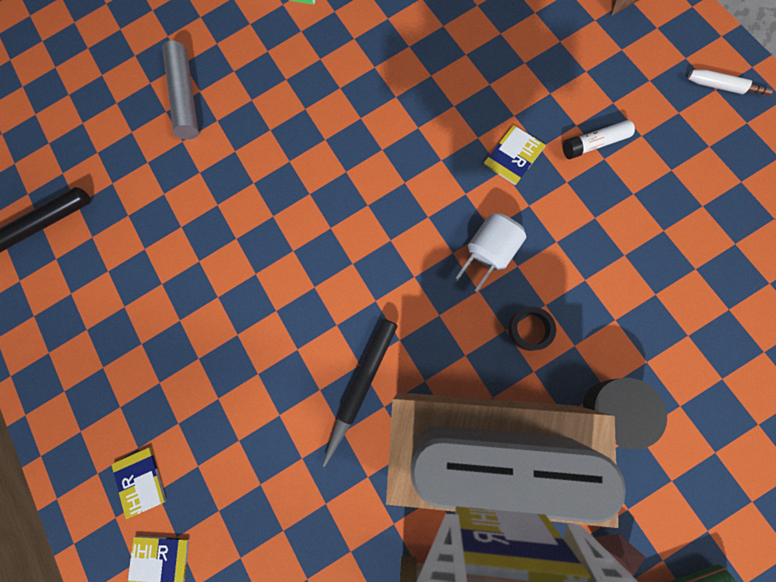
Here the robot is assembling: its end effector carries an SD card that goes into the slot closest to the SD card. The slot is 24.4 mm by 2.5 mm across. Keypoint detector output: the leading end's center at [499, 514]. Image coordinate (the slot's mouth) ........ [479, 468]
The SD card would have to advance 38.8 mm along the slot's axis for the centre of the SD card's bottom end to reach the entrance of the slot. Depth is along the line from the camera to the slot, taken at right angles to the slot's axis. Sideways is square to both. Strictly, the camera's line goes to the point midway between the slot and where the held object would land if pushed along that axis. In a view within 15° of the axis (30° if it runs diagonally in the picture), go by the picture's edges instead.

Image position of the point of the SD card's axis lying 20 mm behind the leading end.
[514, 547]
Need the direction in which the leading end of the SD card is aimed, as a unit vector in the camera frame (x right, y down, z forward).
[0.12, 0.18, 0.98]
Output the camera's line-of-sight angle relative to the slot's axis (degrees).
16
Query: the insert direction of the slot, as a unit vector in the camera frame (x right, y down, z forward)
[0.08, 0.18, 0.98]
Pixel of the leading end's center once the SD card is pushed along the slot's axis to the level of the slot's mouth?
[479, 474]
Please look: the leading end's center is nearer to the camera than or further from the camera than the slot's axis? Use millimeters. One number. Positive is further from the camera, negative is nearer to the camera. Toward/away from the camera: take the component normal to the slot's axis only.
2
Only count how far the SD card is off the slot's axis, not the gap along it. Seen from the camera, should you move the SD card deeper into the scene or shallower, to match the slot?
Shallower
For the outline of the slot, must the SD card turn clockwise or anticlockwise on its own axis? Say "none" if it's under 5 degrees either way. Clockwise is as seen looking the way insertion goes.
none
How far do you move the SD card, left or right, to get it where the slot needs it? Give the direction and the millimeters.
1 mm right
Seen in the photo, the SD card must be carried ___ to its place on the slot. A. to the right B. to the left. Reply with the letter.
A
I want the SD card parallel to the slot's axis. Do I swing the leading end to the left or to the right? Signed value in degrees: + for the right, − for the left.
-2
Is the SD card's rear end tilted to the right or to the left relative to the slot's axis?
left
